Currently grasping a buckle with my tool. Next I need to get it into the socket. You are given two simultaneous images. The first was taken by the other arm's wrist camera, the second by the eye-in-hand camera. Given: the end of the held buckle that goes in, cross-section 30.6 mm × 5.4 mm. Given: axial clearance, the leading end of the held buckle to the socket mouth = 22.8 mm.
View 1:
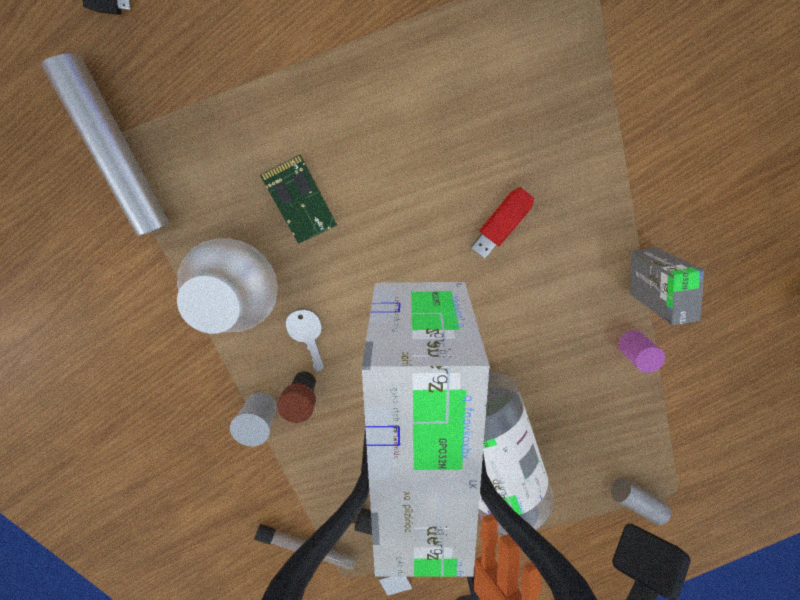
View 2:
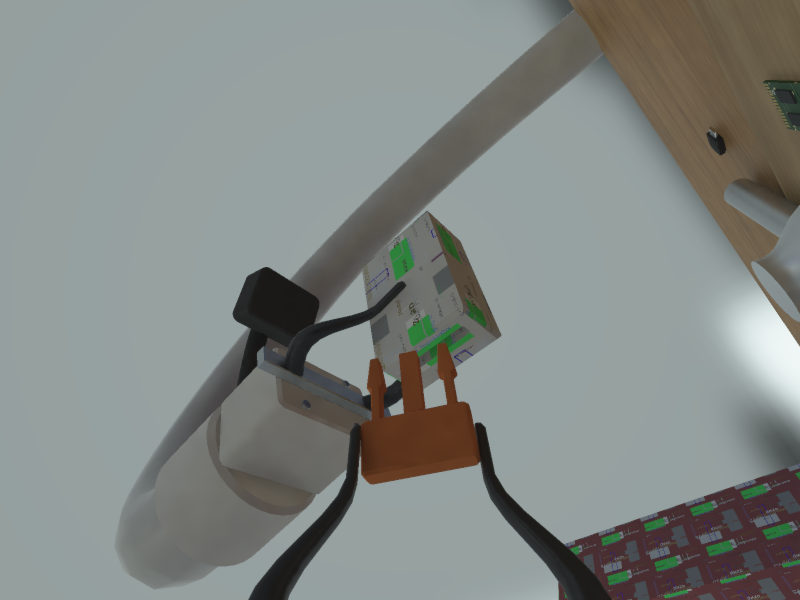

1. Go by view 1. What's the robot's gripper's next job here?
Swing the buckle's back end 2.2 deg left and 5.1 deg away from the camera, pivoting on its leading end. Roll it 27.1 deg counterclockwise, as seen from its back end. Move the buckle 28.2 mm left and 9.5 mm towards the camera. Then slide it straight in.
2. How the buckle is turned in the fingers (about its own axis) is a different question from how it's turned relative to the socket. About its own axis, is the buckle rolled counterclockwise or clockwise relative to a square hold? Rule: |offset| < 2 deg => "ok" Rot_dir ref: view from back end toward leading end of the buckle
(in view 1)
counterclockwise
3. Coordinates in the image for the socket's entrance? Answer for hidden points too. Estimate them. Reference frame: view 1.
(431, 505)
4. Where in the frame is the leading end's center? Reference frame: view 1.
(509, 540)
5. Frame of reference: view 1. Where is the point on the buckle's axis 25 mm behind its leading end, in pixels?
(507, 589)
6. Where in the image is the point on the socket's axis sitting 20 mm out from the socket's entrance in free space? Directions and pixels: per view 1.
(431, 545)
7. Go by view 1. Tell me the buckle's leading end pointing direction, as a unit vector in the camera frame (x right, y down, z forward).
[-0.04, -0.94, -0.33]
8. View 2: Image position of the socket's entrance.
(438, 348)
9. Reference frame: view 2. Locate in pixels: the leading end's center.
(409, 355)
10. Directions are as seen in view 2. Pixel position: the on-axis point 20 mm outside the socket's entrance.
(449, 386)
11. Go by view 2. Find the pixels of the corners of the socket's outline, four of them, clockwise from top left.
(407, 365), (462, 325), (471, 331), (416, 370)
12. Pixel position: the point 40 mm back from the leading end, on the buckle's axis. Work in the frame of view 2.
(420, 464)
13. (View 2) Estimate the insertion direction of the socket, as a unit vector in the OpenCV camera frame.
[-0.15, -0.66, 0.73]
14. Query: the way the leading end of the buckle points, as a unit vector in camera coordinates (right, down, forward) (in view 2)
[-0.07, -0.70, 0.71]
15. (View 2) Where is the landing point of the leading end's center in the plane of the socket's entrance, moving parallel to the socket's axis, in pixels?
(399, 311)
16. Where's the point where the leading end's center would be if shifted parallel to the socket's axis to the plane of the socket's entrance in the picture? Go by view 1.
(515, 495)
